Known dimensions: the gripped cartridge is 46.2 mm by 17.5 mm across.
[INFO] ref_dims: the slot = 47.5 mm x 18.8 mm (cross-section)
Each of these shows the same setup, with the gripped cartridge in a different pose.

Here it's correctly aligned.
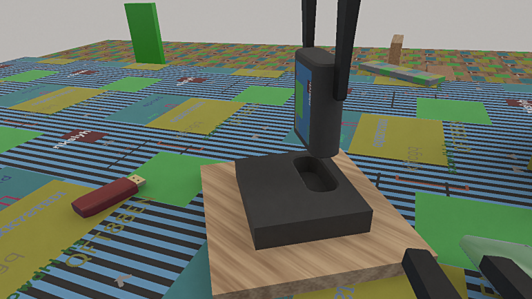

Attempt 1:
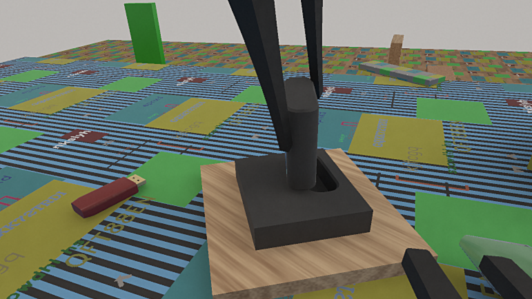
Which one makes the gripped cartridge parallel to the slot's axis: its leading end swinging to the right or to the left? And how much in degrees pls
1° left

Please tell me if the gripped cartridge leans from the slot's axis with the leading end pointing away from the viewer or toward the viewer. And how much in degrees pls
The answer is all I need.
6° away

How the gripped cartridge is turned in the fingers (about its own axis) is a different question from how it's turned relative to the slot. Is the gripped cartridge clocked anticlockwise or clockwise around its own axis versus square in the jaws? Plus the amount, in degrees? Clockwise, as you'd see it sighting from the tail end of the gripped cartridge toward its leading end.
26° anticlockwise

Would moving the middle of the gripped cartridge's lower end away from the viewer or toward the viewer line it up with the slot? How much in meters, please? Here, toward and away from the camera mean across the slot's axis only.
0.0036 m away
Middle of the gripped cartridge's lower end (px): (299, 168)

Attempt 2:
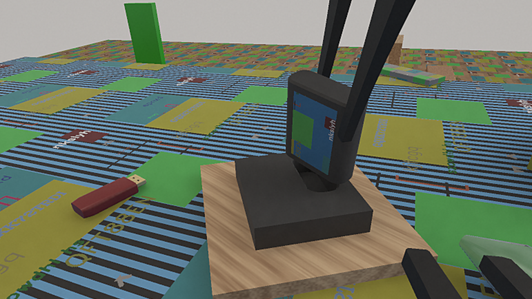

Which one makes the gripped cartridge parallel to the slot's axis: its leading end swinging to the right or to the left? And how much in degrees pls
3° right

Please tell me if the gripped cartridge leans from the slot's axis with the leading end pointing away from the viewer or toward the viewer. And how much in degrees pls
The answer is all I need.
12° away

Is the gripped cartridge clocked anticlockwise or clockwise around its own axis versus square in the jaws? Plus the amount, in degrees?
33° anticlockwise

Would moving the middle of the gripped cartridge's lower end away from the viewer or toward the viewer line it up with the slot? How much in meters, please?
0.0085 m away
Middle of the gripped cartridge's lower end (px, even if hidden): (317, 163)

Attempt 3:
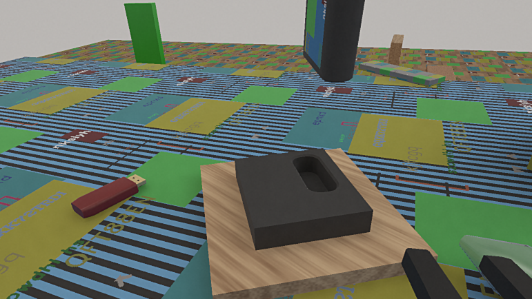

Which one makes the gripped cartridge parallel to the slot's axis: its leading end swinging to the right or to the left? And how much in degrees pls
3° right

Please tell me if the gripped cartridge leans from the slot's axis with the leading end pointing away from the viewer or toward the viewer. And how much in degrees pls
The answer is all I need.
8° away

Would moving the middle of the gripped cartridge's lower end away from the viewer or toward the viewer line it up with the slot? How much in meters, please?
0.0039 m toward
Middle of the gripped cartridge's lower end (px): (326, 66)

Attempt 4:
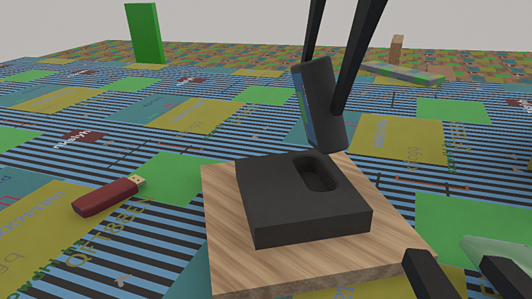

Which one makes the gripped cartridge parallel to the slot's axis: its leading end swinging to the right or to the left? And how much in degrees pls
16° left

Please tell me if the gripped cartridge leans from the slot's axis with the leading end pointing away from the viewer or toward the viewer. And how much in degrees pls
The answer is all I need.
12° toward

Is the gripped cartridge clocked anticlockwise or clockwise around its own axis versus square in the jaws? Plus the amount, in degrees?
0°

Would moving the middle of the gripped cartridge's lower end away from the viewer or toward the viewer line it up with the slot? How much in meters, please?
0.0027 m toward
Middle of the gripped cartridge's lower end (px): (327, 145)

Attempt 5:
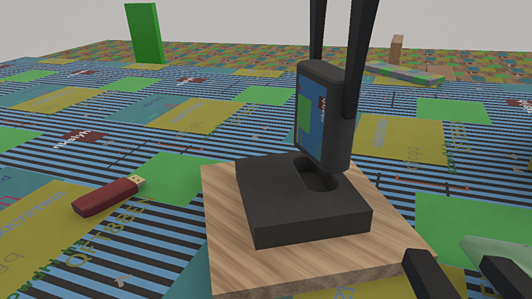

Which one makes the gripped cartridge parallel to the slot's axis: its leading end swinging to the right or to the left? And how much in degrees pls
2° right

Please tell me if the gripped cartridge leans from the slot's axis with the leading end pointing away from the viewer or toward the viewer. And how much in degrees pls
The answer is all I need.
1° away

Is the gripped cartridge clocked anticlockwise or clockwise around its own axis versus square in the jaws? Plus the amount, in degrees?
12° anticlockwise

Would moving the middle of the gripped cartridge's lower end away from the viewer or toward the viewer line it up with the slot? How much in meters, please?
0.0078 m away
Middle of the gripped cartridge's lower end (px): (319, 155)

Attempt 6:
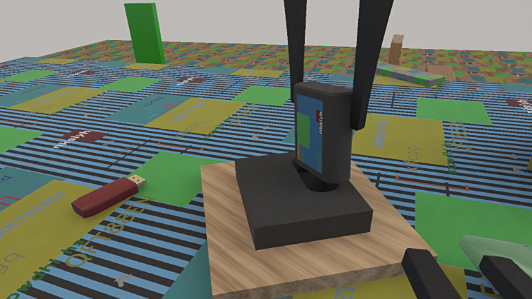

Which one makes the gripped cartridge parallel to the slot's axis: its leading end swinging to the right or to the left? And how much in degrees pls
2° left

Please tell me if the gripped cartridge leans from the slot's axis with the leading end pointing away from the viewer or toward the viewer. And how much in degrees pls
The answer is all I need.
6° toward

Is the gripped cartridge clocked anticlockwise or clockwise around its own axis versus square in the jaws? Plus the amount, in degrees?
8° clockwise

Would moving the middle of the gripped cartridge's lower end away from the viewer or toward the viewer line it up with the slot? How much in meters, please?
0.0045 m away
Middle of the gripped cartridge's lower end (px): (320, 170)
